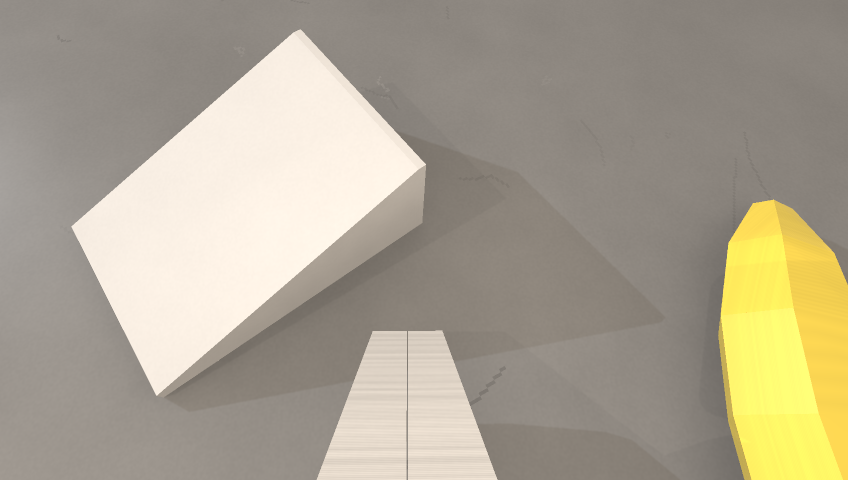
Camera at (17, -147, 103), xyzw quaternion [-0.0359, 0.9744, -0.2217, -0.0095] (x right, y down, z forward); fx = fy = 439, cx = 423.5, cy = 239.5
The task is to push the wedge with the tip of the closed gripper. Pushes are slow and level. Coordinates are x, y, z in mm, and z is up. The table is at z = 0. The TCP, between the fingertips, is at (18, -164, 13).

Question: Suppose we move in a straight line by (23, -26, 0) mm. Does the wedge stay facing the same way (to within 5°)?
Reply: Yes.

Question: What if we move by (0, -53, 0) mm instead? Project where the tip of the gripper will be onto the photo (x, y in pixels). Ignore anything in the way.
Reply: (424, 147)

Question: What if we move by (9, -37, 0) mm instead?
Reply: (384, 196)
